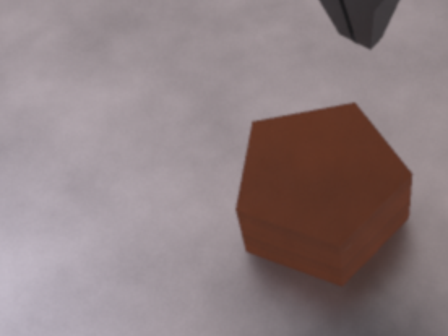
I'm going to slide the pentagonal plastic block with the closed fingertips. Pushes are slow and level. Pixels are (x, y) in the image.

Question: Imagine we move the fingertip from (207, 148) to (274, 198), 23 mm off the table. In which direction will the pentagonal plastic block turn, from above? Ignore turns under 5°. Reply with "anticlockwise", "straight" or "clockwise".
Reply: anticlockwise

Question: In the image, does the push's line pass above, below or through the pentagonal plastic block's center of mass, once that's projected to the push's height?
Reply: Below it

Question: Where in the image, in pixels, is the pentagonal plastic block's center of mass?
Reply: (321, 191)

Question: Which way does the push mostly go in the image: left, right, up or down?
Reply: right
